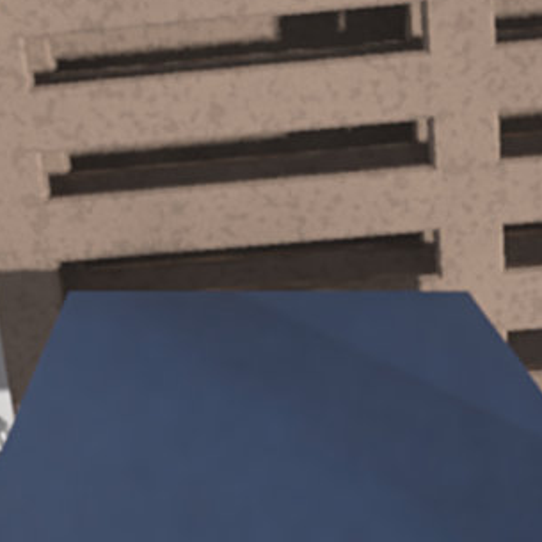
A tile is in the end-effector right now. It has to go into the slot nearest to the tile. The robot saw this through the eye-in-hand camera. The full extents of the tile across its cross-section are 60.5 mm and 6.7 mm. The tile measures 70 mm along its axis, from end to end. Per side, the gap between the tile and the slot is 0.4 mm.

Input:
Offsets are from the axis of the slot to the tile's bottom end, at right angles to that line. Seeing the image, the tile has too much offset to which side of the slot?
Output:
The right
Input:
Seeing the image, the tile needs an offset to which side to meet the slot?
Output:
The left
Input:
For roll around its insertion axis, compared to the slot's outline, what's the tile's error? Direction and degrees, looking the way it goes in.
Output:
Clockwise 6.1°
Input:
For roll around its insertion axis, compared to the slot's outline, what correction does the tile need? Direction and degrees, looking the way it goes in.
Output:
Counterclockwise 6.1°
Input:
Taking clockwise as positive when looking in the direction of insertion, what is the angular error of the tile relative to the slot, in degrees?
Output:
6.1°
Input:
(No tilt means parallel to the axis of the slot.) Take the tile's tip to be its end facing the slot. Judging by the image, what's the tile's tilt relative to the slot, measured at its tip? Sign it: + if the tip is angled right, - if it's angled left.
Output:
-3.1°
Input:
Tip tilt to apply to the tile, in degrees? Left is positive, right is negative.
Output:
-3.1°
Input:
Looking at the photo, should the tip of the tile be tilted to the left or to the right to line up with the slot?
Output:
To the right.
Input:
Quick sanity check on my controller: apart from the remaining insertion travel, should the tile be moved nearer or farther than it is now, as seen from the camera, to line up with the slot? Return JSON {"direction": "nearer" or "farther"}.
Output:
{"direction": "nearer"}
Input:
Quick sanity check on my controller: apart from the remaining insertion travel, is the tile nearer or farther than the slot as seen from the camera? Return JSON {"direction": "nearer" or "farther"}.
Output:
{"direction": "farther"}
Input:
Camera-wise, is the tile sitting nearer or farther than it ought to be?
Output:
farther
